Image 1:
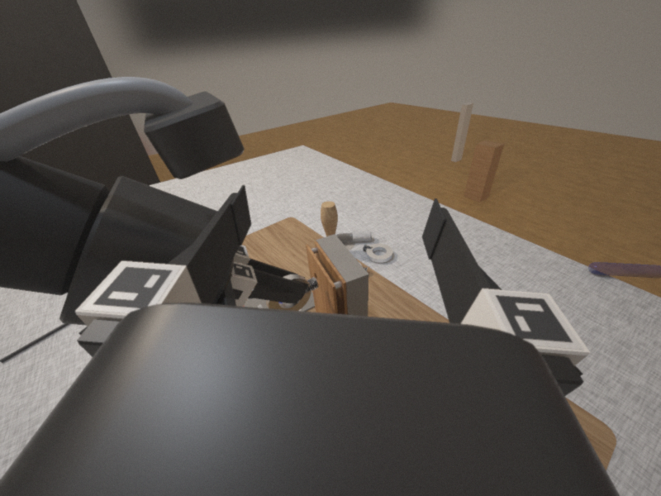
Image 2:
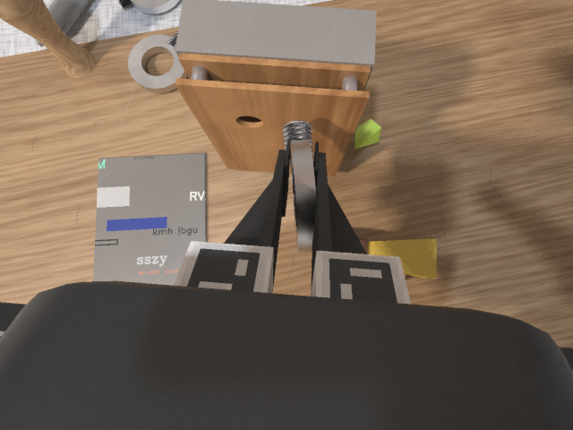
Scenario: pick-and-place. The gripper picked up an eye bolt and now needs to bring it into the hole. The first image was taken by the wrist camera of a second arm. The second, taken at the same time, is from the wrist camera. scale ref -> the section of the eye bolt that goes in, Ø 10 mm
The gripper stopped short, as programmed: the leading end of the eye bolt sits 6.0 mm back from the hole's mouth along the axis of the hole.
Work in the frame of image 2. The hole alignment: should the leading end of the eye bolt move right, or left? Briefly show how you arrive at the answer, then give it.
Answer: Tip at [297, 125], hole at [249, 122]
Gap along the axis ≈ 6.0 mm
Pushed straight in, it lands at [298, 109]
Its miss has a component of 47.2 px right
Scale that way ≈ 2.77 px/mm
Offset = 47.2 / 2.77 = 17.0 mm
Answer: Left

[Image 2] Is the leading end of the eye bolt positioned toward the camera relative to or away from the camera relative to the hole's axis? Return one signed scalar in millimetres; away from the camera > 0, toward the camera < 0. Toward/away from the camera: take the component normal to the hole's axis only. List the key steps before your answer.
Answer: Image 2: tip at [297, 125], hole at [249, 122]
Image 1: tip at [316, 282], hole at [316, 278]
Let g be the gap along the axis, d the offset away from image 2's camera, and s the offset to the right in image 2
s ≈ 17.1 mm
In image 2 it looks -0.9 mm out along the axis: 0.92 g + 0.4 d - 0.03 s = -0.9
In image 1 it looks 3.1 mm across the axis (down is positive): 0.65 d + 0.76 s = 3.1
Solving: g = 6.2 mm, d = -15.2 mm
Answer: -15.2

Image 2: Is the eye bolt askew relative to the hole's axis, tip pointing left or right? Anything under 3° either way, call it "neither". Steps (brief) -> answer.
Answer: Tip at [297, 125]
30 mm back along its center line: [304, 212]
If it were straight, that would be at [290, 212]
The difference has a component of 13.8 px right
At about 3.05 px/mm, that's 13.8 / 3.05 = 4.5 mm
Its tail end leans asin(4.5 / 30) = 9° that way, so its tip points left
Answer: Left
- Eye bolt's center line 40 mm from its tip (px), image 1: [271, 304]
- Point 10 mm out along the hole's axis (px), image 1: [305, 281]
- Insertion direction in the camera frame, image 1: [0.91, -0.29, 0.28]
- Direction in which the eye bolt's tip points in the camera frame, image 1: [0.84, -0.38, 0.38]
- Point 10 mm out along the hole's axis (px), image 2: [247, 146]
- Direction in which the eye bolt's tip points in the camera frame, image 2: [-0.07, -0.99, 0.15]
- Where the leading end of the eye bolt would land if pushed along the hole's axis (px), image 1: [322, 279]
